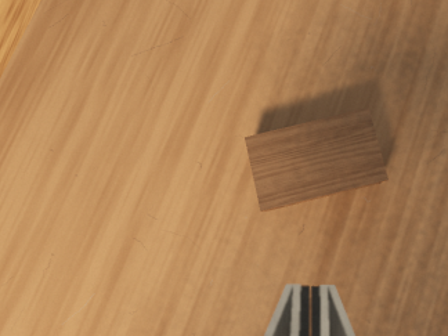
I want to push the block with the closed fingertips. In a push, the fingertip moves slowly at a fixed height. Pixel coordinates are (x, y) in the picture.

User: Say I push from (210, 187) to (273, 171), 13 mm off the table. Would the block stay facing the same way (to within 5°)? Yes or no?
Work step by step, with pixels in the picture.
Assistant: In the picture, it goes mostly right.
The center of mass is at (315, 161).
The push's line passes through the center of mass.
Pushing right, through the center of mass, slides it with almost no turn.
Answer: Yes
